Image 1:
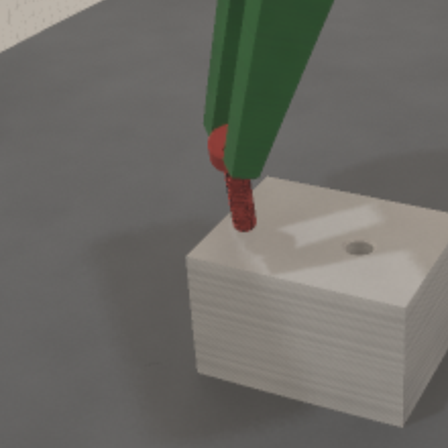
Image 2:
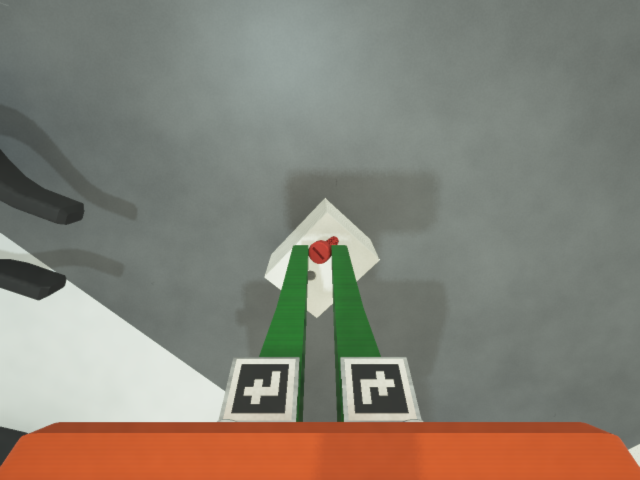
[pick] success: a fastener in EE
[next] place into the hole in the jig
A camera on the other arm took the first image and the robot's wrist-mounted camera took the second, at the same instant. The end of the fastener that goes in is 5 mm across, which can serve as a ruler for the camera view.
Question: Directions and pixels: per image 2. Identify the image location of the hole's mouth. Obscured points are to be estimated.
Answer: (310, 276)

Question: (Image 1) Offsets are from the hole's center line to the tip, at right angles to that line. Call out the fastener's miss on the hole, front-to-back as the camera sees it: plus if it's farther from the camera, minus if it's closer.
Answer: +5 mm

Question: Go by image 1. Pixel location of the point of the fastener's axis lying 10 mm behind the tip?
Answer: (239, 191)

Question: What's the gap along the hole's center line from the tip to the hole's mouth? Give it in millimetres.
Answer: 3 mm

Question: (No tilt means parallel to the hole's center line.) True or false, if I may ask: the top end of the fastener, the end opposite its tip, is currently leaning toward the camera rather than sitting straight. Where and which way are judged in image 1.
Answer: True

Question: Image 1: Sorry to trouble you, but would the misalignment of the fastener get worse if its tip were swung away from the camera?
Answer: Yes

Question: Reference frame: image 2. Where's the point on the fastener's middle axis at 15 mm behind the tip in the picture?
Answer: (325, 247)

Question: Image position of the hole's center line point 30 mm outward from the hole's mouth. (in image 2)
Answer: (309, 308)

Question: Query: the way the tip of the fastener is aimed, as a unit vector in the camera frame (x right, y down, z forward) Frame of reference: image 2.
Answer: [0.30, -0.20, 0.93]

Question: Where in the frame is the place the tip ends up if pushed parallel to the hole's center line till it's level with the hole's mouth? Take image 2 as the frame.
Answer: (333, 238)

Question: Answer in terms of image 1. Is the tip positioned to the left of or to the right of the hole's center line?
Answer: Left

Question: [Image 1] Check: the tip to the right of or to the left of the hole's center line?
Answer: Left

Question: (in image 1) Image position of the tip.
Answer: (244, 223)

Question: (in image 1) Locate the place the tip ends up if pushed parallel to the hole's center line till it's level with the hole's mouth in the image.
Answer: (245, 235)

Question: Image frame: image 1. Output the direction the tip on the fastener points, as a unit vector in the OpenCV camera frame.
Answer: [-0.04, 0.64, 0.77]

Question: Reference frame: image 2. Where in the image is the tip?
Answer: (334, 241)

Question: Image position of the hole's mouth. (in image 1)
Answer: (359, 245)

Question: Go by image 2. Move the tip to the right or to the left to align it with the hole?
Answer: Left

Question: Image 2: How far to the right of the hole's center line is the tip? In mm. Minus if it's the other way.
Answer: 13

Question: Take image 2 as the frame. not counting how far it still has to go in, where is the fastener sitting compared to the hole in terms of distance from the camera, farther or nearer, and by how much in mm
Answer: nearer, 20 mm
